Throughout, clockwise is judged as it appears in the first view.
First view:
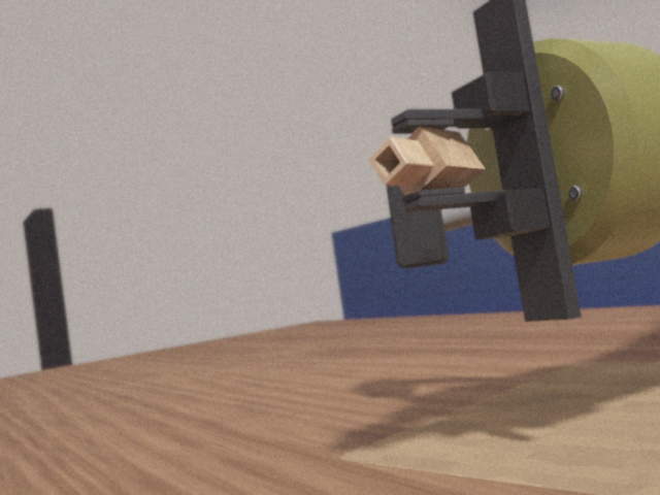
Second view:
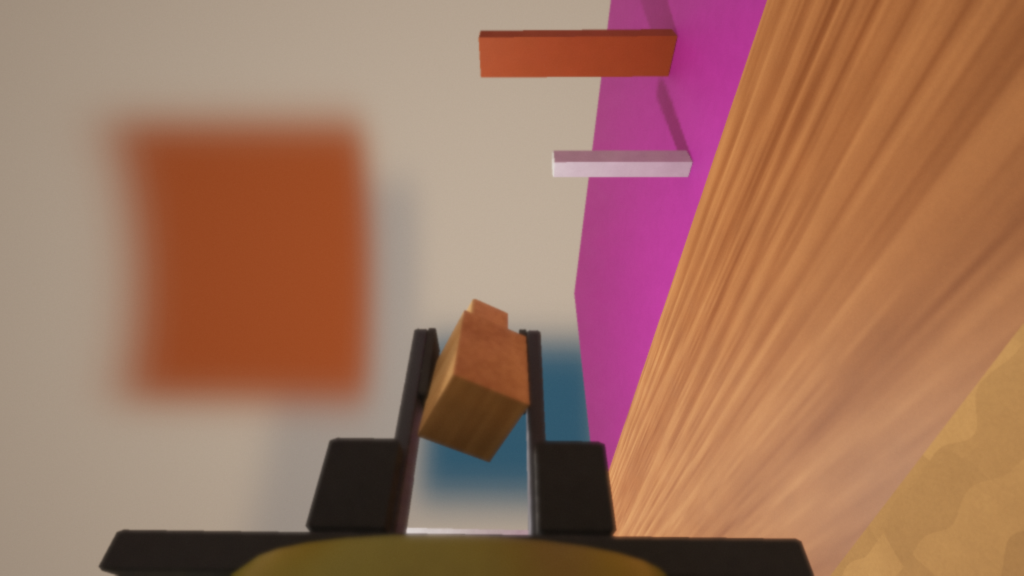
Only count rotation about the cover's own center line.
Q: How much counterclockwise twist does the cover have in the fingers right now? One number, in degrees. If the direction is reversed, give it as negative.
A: 26.3
